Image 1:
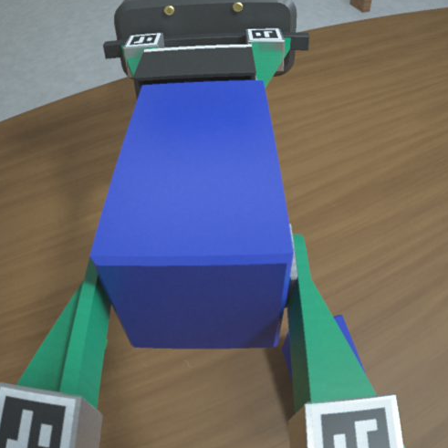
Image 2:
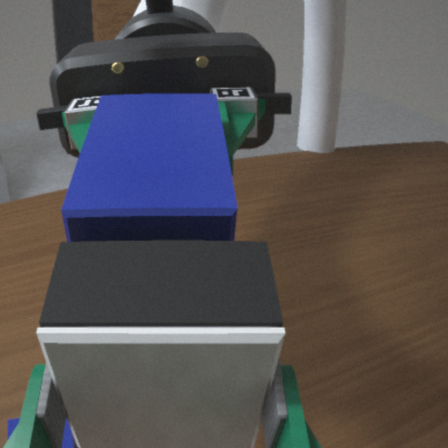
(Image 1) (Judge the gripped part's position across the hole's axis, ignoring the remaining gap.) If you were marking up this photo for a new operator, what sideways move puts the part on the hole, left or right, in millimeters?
Left, 2.8 mm
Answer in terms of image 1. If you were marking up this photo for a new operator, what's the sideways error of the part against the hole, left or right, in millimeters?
Right, 2.8 mm
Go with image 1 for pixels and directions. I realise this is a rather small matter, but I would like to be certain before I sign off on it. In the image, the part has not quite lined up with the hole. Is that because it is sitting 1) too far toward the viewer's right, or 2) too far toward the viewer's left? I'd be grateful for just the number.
1
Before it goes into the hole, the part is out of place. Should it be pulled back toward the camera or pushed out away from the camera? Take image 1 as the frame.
Pushed out
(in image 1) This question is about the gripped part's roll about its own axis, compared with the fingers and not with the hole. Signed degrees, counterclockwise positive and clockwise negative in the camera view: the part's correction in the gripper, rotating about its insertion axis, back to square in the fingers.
-4°
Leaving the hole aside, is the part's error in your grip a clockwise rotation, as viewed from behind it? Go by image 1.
No
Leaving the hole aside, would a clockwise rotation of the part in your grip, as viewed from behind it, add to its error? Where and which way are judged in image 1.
No
